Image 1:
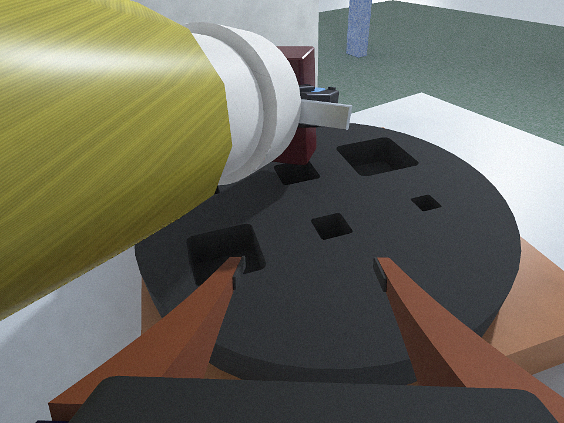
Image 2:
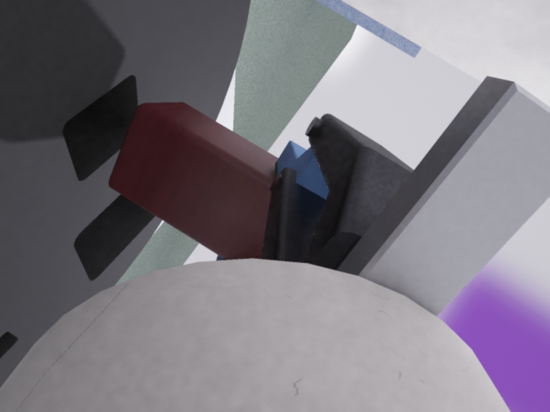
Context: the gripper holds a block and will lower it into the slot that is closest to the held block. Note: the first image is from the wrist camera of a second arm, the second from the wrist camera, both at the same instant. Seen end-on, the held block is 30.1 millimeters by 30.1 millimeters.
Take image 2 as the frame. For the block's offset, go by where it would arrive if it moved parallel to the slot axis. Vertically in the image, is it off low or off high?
High
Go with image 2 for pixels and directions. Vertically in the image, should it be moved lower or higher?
Lower
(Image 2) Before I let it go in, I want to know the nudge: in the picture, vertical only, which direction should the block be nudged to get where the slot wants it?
Down
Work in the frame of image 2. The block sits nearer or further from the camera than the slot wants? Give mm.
Further, 1.9 mm.
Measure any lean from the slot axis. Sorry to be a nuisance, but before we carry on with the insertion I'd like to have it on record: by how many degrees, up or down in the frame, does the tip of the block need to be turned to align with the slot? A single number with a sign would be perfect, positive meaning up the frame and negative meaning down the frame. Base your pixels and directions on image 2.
+2°
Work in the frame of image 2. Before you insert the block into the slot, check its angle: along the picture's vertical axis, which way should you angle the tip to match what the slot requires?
Up
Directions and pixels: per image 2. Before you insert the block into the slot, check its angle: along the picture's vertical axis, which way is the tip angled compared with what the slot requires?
Down
